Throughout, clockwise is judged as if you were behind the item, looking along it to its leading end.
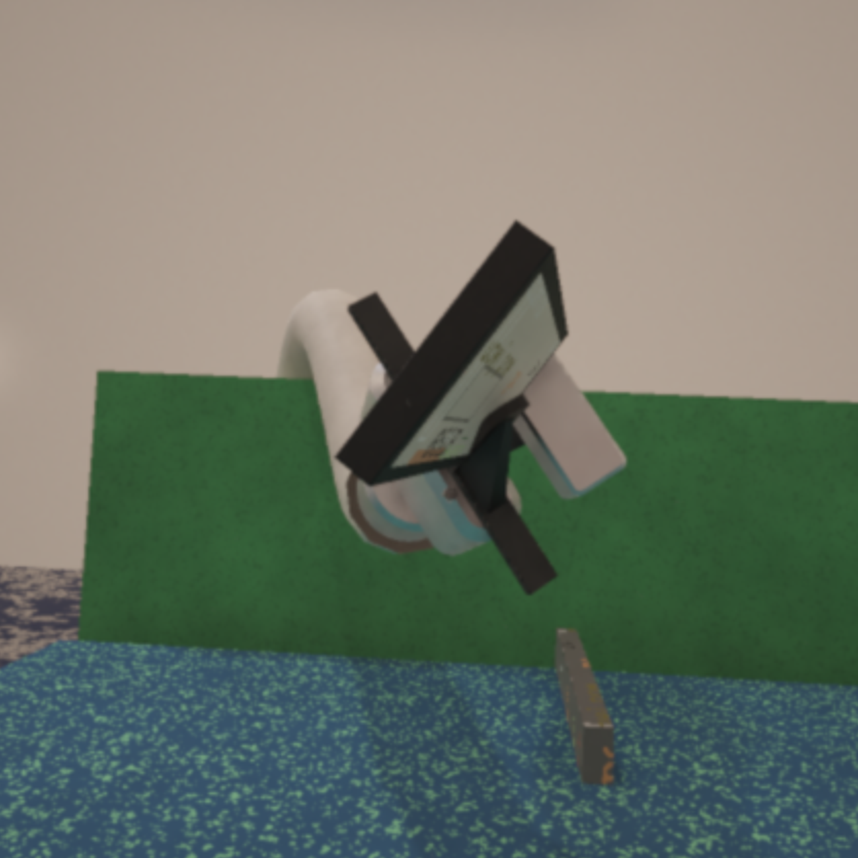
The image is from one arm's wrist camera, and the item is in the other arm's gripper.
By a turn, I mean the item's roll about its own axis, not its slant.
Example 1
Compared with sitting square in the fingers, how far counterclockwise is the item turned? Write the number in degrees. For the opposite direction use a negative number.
-19

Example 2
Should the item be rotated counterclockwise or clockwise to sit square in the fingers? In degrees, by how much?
counterclockwise, 19 degrees

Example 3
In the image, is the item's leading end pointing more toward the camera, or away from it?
toward
